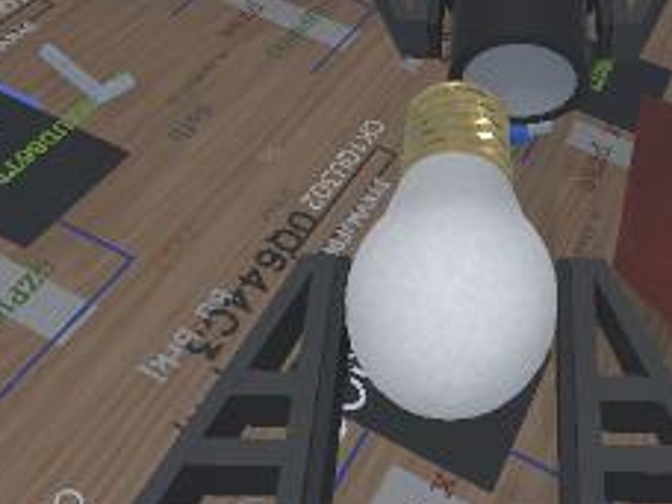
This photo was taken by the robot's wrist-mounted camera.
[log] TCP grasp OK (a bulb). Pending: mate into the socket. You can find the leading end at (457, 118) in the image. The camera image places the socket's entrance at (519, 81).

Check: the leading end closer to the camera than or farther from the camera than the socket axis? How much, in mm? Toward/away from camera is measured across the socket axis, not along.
farther, 5.8 mm
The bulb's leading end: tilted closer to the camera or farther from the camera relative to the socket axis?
farther
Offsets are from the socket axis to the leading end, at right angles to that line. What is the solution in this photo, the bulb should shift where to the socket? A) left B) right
B
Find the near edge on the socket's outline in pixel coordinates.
(521, 44)
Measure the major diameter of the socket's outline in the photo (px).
113 px
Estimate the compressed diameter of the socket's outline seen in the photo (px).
71 px
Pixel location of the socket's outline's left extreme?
(462, 79)
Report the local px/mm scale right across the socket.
7.6
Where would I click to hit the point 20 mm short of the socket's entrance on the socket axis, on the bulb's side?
(519, 220)
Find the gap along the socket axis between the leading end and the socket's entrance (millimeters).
1.8 mm
